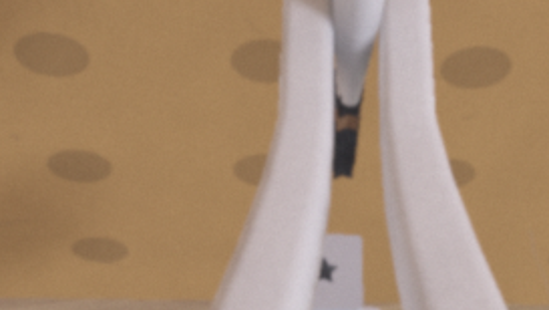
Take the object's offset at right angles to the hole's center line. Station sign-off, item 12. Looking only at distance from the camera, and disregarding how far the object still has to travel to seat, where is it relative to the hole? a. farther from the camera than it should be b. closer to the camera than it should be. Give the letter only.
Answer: a
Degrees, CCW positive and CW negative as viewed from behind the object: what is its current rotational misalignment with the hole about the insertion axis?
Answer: 8°
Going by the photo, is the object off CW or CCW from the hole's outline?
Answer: It's off 8° CCW.
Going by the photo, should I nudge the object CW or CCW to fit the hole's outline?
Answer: Nudge it 8° CW.
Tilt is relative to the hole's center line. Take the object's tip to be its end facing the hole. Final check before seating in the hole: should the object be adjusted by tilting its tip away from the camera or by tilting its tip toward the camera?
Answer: It should be adjusted by tilting its tip 9° away from the camera.
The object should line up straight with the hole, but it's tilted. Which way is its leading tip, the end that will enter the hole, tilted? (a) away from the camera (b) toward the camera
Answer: b
